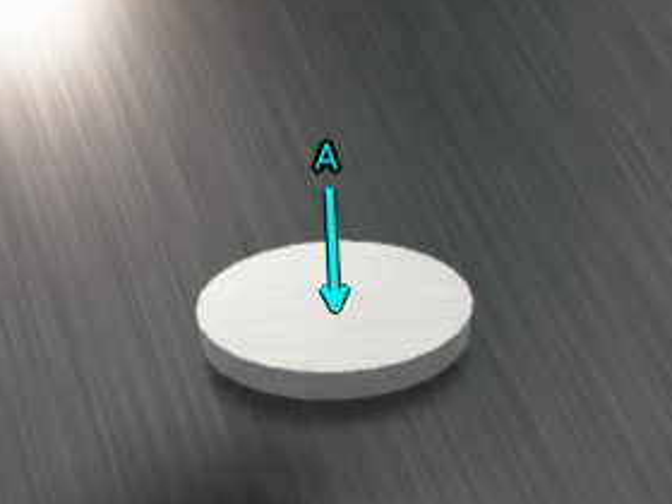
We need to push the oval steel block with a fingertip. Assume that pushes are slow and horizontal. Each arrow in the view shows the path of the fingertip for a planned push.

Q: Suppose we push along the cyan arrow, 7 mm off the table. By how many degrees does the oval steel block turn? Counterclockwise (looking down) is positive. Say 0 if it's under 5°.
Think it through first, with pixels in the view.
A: The push goes from (329, 189) to (335, 308).
In the view, it goes mostly down.
The center of mass is at (335, 319).
The push's line passes through the center of mass.
Pushing down, through the center of mass, slides it with almost no turn.
Answer: 0
